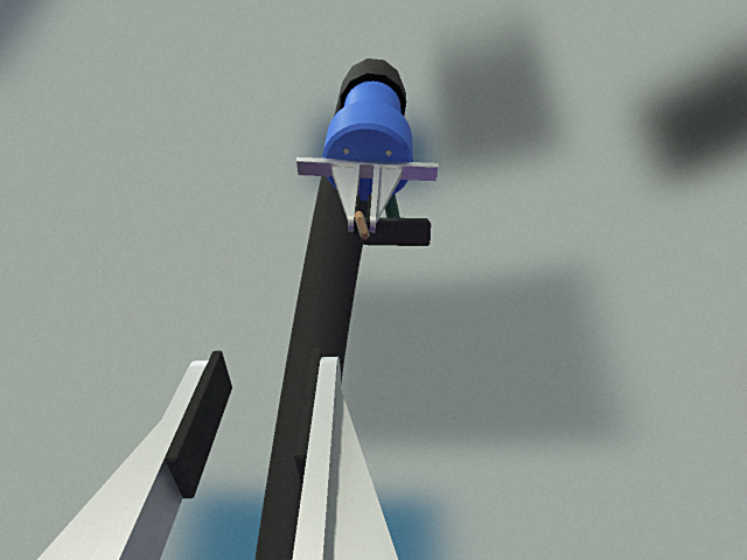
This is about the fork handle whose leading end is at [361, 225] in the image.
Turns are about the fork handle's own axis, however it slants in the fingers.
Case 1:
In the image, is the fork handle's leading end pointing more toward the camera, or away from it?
Toward

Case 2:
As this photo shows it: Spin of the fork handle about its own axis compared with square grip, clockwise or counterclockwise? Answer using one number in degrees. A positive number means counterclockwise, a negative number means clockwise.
20

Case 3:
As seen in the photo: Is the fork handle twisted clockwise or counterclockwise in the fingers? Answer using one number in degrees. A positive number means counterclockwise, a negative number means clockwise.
20

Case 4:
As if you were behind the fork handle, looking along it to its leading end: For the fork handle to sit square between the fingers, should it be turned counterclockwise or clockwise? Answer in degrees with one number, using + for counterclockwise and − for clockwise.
20
